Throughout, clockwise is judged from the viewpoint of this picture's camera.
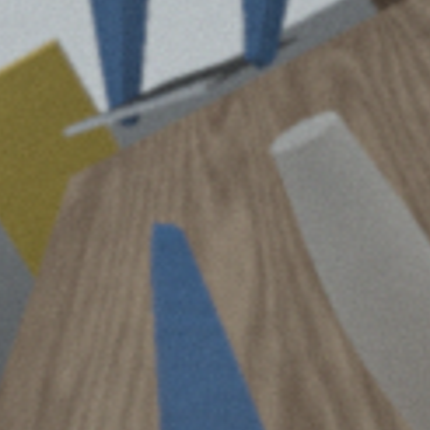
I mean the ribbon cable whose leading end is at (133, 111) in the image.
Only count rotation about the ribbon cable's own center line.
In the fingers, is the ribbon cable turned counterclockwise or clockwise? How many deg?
clockwise, 6°
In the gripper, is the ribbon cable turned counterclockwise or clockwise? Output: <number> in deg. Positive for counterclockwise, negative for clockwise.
-6
